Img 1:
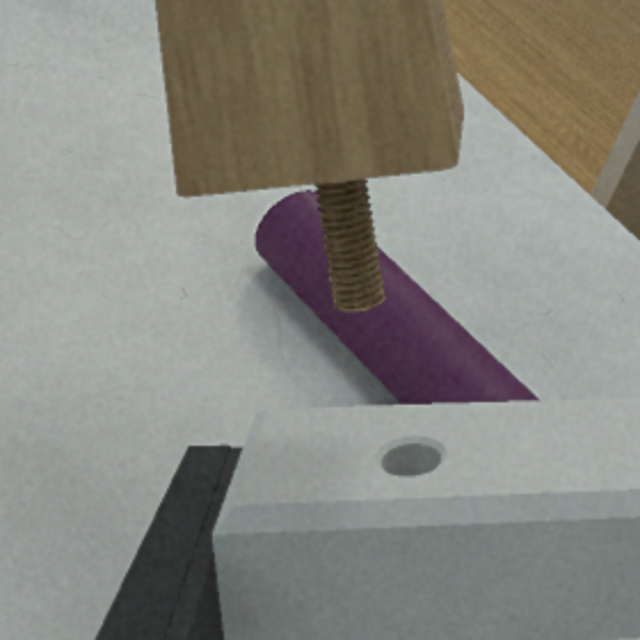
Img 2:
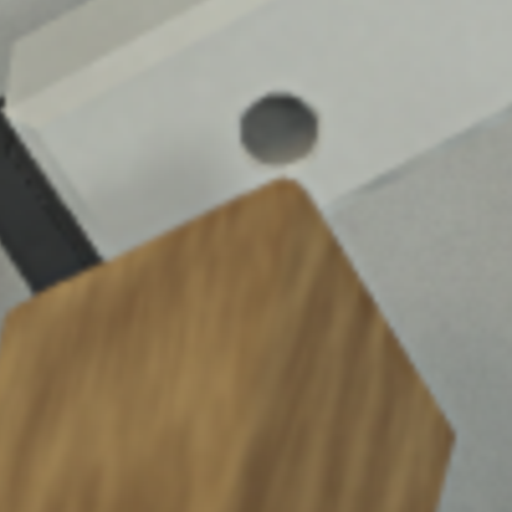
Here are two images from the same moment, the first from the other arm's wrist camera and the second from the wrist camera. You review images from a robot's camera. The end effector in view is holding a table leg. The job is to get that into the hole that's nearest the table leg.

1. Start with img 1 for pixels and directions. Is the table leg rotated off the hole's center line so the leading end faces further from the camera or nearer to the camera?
nearer
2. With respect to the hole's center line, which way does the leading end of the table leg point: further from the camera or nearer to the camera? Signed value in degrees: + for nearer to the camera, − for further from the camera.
+5
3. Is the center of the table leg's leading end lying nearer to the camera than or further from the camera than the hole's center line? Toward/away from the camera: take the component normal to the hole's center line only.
nearer
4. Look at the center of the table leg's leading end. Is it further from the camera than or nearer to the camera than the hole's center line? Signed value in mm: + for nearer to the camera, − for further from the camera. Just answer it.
+2
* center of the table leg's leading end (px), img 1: [360, 302]
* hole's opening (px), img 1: [411, 455]
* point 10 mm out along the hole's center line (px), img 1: [408, 386]
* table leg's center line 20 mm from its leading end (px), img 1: [333, 136]
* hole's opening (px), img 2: [279, 133]
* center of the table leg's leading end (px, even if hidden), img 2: [252, 281]
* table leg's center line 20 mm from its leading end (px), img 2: [228, 390]
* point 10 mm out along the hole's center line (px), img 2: [283, 175]
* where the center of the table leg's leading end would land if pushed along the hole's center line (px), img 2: [246, 175]
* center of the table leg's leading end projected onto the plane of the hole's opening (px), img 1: [369, 467]
